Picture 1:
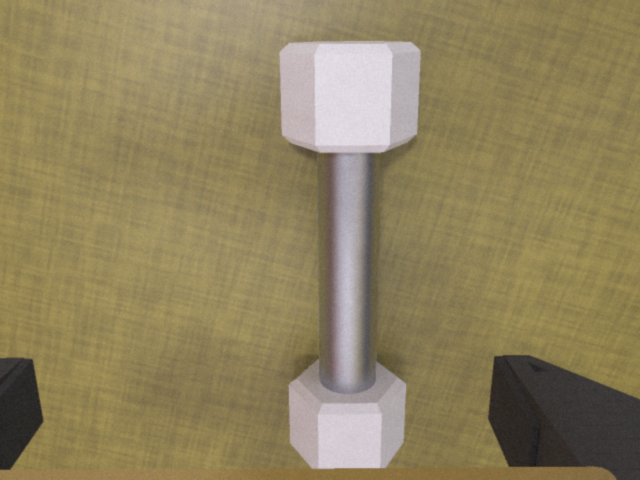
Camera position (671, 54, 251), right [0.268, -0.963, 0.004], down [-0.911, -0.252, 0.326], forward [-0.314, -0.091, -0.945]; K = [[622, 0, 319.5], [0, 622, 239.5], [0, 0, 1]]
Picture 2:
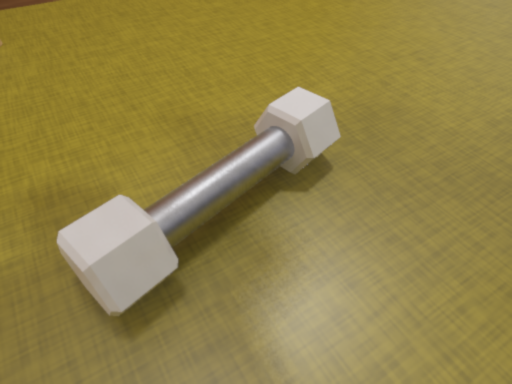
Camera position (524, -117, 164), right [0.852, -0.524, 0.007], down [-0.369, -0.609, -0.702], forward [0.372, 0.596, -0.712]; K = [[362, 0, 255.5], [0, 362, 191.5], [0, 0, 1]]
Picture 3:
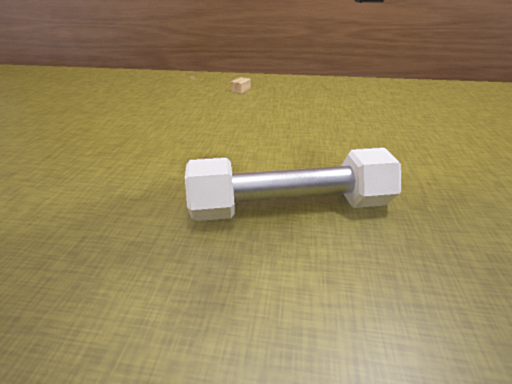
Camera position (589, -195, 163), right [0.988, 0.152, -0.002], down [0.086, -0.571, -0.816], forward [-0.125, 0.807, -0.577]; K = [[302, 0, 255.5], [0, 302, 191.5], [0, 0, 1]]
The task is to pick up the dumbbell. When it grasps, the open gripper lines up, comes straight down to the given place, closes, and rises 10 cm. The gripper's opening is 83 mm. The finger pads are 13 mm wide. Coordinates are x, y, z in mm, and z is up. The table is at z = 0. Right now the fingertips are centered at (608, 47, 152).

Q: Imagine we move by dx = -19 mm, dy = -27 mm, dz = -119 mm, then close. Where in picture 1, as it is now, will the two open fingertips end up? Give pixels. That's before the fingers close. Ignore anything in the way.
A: (236, 274) and (455, 273)

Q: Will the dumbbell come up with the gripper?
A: No.

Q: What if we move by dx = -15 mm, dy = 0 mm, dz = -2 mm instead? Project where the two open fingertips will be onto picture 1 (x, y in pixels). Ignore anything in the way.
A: (34, 448) and (459, 446)
